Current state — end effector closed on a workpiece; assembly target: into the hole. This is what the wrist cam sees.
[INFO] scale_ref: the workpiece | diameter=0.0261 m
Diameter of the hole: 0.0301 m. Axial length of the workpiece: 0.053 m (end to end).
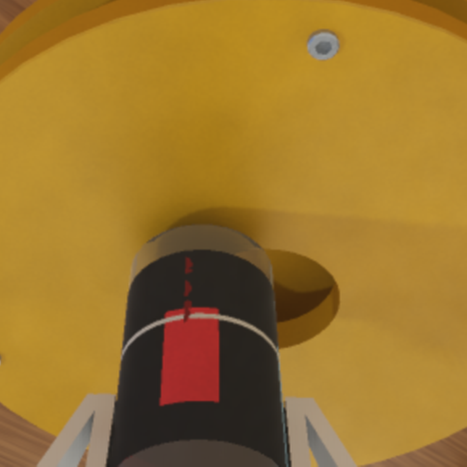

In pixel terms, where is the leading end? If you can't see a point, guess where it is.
(201, 267)

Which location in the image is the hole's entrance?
(264, 302)

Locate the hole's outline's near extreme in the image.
(265, 249)

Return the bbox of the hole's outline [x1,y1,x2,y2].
[188, 249, 339, 350]

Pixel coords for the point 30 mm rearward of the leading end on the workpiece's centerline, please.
(199, 412)

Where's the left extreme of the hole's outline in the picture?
(188, 303)

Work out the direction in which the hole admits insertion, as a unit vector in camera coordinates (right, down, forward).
[0.00, -0.57, 0.82]

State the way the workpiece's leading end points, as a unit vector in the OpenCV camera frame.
[-0.01, -0.57, 0.82]

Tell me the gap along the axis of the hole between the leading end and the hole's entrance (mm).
3.1 mm

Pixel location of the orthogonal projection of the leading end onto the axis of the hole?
(264, 315)

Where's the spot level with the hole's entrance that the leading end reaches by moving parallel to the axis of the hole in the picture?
(202, 255)

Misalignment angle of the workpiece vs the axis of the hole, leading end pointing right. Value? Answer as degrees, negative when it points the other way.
-1

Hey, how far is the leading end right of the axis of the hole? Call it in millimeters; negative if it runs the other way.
-11.9

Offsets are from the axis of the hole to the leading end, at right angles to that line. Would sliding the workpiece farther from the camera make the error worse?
No
